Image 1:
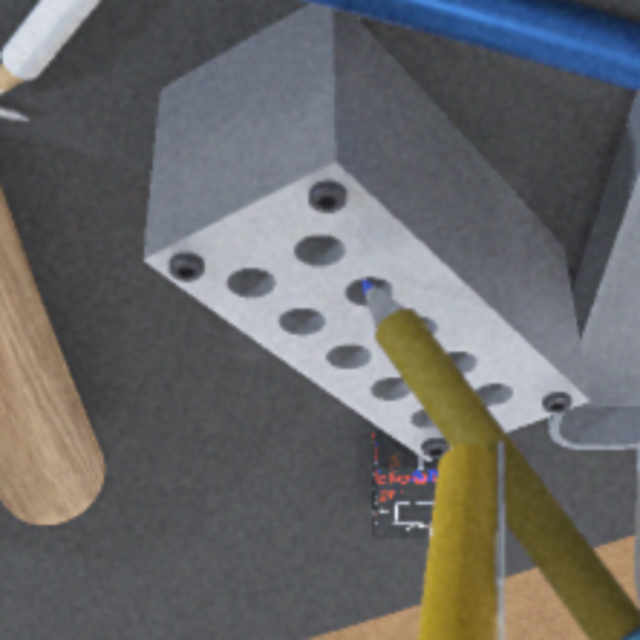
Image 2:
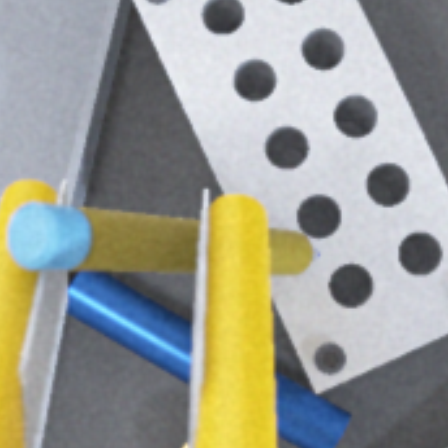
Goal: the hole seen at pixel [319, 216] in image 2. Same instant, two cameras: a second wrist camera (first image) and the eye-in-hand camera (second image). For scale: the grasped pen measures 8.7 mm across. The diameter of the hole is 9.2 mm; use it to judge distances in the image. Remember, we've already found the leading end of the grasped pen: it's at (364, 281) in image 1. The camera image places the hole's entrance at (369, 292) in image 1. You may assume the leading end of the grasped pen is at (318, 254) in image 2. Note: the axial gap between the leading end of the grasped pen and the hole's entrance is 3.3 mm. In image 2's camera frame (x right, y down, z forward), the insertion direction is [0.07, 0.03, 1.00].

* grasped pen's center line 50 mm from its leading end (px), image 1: (517, 493)
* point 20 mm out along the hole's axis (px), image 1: (374, 384)
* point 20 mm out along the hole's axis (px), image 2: (322, 211)
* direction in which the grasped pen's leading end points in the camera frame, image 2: [0.51, 0.04, 0.86]
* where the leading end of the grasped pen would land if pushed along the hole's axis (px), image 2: (318, 255)
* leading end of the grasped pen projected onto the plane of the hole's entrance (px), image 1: (363, 266)
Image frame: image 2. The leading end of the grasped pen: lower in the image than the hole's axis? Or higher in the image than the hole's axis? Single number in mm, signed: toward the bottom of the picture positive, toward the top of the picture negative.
+7.9
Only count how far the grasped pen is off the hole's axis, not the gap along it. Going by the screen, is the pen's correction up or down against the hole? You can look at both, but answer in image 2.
The correction is up on the screen.
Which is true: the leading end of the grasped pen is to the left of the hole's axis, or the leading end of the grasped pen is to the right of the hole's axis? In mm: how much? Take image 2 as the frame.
left, 0.2 mm
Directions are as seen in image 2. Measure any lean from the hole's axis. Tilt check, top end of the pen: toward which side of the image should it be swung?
Right
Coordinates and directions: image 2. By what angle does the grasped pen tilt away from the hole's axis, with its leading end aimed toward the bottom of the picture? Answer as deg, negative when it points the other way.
+1
